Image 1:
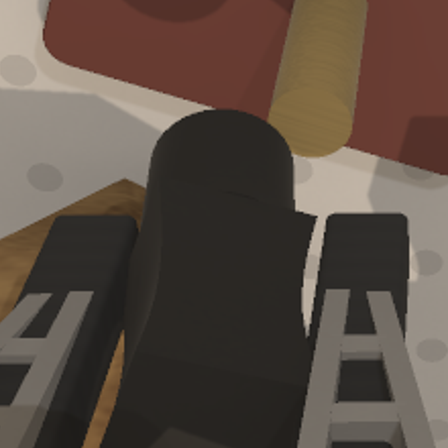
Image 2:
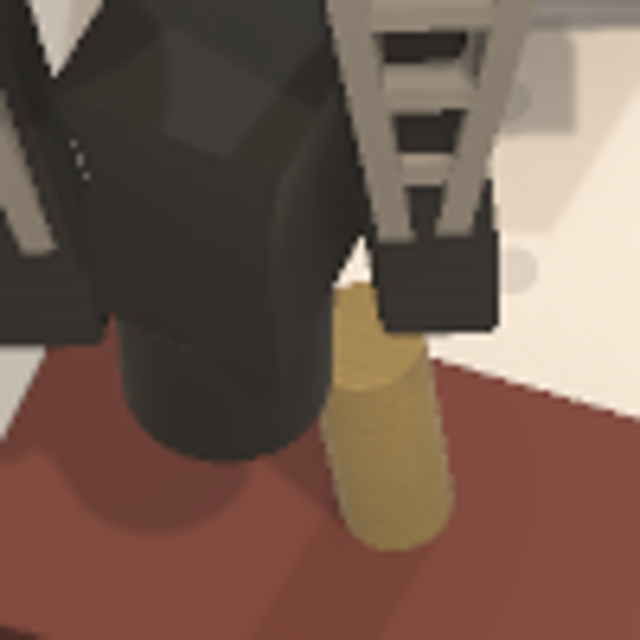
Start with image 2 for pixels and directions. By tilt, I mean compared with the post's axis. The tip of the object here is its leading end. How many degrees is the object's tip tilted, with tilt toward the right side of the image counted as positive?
-7°
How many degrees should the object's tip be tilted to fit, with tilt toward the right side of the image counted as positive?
7°
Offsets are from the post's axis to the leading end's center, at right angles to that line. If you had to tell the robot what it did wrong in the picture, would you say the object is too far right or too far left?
I'd say it's too far left.
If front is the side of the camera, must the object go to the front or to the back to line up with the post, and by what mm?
To the back, 1.7 mm.
